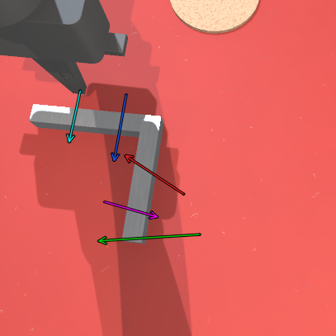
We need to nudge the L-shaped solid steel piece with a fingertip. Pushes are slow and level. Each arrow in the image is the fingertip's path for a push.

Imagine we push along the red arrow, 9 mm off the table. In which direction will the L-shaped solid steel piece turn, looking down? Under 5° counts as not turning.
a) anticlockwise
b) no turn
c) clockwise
b
